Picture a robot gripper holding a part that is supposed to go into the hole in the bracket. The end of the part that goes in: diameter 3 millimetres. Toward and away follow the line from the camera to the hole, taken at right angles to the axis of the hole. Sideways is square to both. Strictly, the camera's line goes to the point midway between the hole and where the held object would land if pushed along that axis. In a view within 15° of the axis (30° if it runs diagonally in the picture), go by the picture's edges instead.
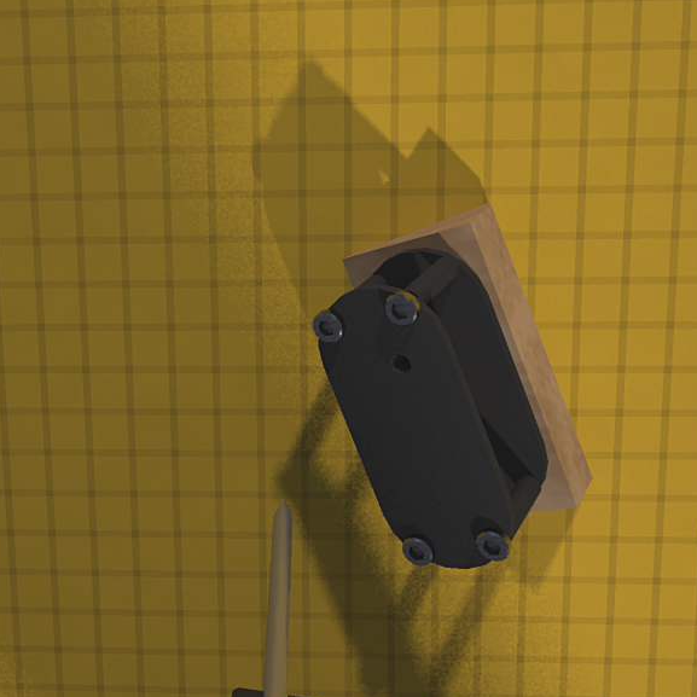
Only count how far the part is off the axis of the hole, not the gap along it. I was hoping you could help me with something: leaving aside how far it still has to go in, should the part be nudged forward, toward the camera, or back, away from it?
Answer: forward
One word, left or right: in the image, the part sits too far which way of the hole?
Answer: right
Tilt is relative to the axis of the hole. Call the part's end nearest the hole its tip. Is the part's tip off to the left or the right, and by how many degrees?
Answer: The left, 22°
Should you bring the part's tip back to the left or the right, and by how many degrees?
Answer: The right, 22°
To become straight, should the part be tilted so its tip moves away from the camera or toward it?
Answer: It should be tilted so its tip moves toward the camera.
